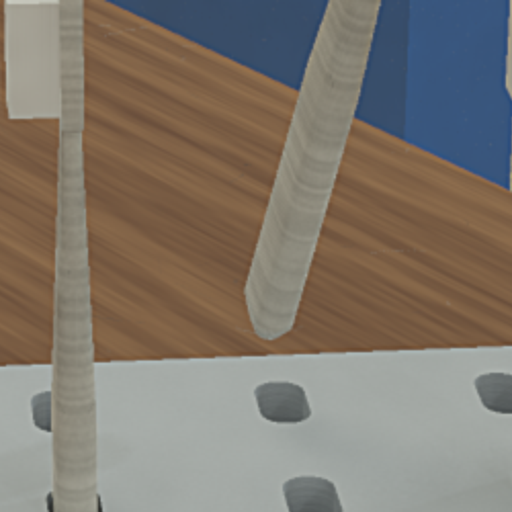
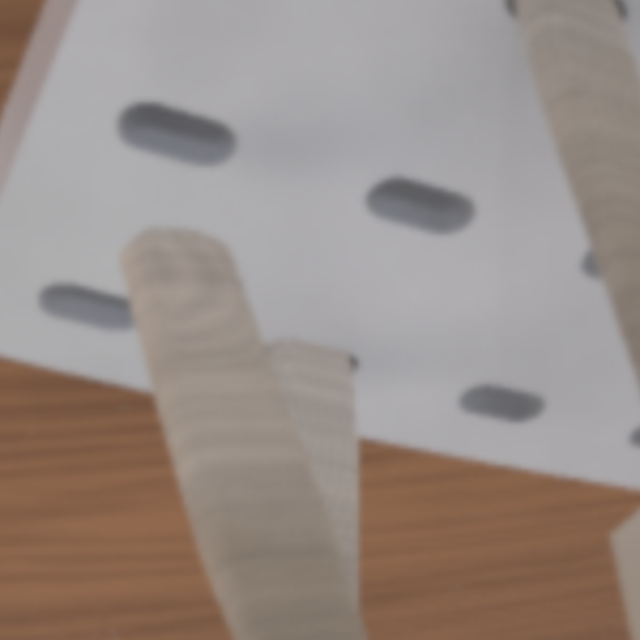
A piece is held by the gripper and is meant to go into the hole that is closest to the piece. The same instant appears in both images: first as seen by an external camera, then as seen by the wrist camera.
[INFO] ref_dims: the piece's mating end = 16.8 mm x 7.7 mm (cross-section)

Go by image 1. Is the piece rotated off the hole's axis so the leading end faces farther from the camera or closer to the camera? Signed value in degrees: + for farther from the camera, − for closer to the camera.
+8
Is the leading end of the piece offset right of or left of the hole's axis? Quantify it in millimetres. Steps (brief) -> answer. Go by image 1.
Leading end at [263, 324], hole at [282, 402]
Gap along the axis ≈ 17.8 mm
Pushed straight in, it lands at [262, 405]
Its miss has a component of 20.3 px left
Scale that way ≈ 4.97 px/mm
Offset = 20.3 / 4.97 = 4.1 mm
=> 4.1 mm left
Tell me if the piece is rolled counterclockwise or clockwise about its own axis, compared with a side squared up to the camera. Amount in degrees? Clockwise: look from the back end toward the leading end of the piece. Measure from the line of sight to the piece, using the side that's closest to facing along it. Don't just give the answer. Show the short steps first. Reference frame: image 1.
Across its leading end, its midline runs from [252, 324] to [274, 325]
Square to the camera, that would run from [252, 321] to [274, 328]
So it's rolled about 21° counterclockwise
=> 21° counterclockwise
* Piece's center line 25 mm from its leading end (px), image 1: [293, 219]
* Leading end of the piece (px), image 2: [170, 240]
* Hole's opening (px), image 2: [177, 135]
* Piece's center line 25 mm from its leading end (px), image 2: [208, 361]
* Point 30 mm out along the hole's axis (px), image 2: [170, 285]
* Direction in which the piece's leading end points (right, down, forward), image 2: [-0.35, -0.60, 0.72]
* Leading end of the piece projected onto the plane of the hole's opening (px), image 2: [174, 155]
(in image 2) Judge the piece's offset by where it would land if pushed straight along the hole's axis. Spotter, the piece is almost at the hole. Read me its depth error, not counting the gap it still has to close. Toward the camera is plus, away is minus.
-4.4 mm
